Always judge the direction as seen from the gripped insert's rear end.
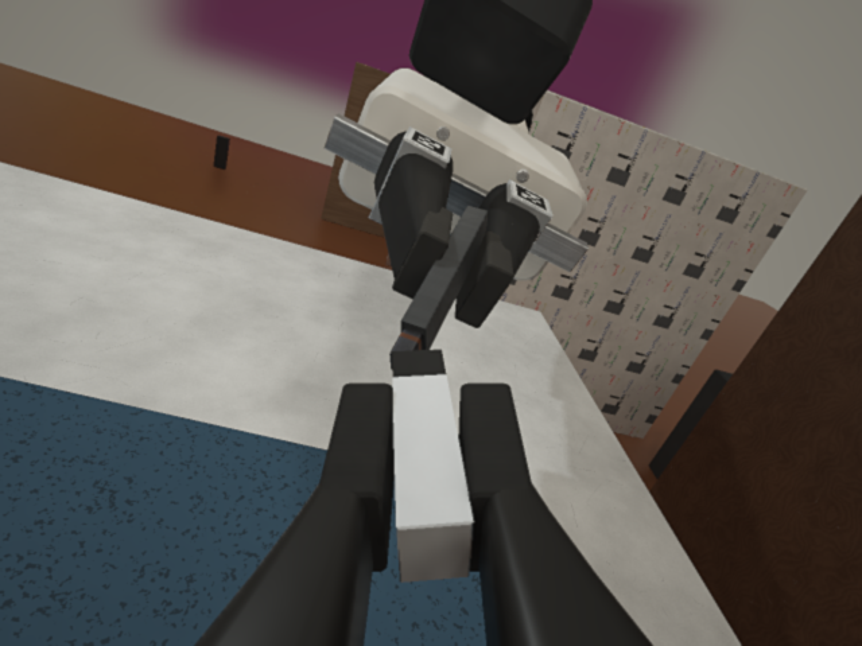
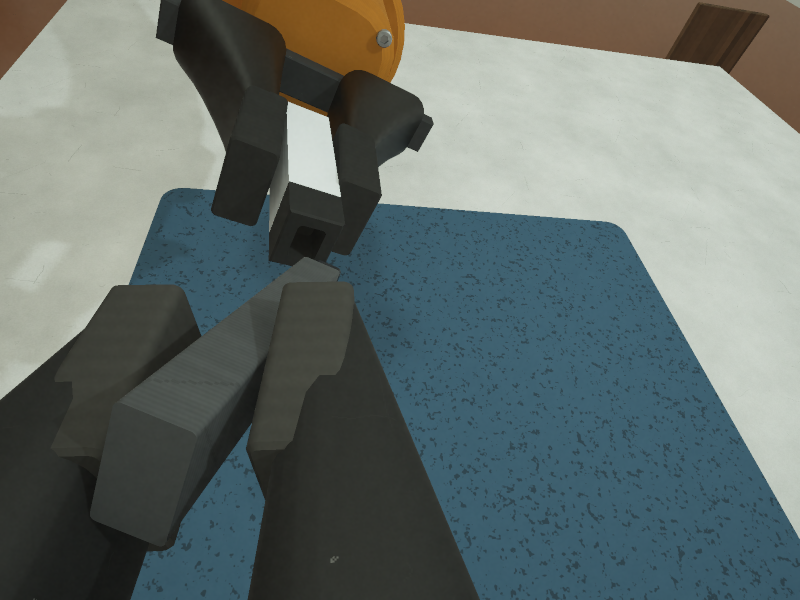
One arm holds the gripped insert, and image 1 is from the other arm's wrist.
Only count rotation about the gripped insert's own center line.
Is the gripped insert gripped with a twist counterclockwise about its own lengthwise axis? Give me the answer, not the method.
no
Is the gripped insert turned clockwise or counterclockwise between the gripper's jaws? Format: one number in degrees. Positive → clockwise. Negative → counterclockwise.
23
